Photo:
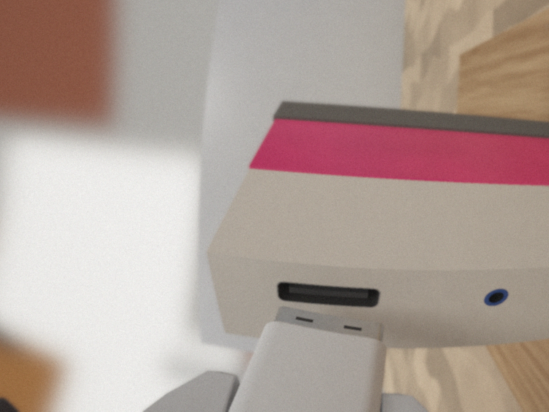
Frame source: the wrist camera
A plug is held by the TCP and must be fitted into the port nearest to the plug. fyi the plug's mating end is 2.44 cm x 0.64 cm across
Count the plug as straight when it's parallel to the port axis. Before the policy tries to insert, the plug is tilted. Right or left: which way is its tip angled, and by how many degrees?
Right, 8 degrees
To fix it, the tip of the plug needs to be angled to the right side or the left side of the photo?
It needs to be angled to the left side.
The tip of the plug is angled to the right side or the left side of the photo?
It is angled to the right side.
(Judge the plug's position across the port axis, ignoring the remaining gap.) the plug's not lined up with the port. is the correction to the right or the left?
to the left
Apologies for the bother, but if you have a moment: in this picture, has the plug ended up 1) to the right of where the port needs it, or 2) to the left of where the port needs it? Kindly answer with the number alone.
1
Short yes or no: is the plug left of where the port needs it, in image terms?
No
